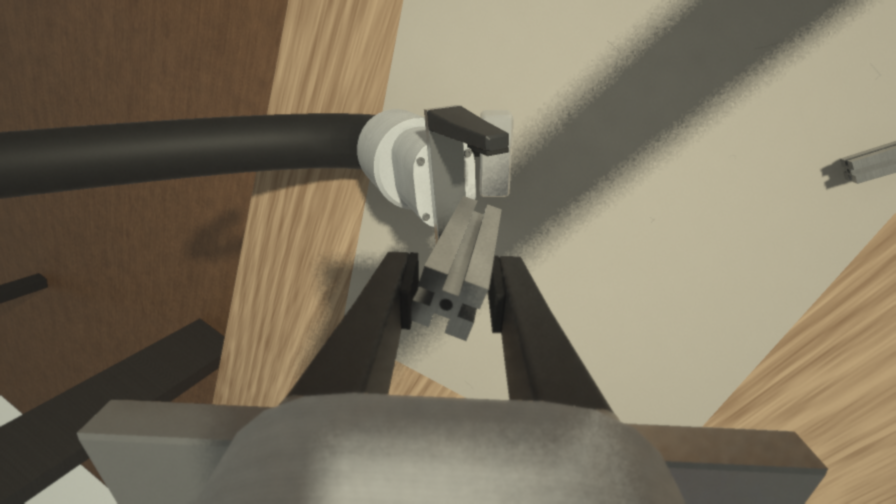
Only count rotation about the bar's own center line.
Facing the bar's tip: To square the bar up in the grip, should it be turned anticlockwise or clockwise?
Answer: clockwise
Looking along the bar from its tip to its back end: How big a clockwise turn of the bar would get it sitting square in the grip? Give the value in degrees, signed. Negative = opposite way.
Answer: 16.2
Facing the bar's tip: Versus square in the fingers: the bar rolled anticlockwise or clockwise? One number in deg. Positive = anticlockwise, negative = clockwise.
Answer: 16.2
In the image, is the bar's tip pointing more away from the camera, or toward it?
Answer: away
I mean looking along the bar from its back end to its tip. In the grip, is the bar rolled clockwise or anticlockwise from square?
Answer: clockwise
